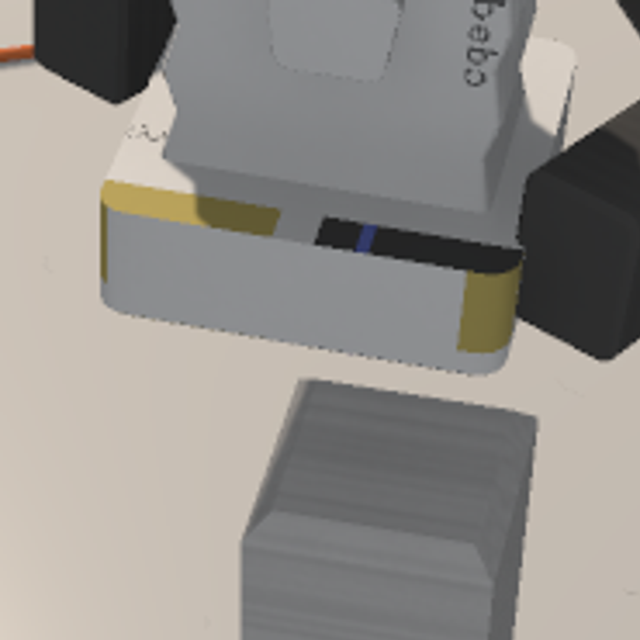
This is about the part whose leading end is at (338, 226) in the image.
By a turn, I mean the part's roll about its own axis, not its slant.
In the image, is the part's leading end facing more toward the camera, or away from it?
Away
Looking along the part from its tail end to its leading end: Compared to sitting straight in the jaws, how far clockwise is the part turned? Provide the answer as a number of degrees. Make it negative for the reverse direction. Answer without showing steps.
-26.9
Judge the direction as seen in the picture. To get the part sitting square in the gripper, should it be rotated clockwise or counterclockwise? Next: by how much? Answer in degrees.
Clockwise, 26.9°
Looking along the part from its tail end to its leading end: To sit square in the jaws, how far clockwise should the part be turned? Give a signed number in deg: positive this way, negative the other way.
26.9
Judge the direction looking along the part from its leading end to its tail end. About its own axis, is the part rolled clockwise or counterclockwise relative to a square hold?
Clockwise
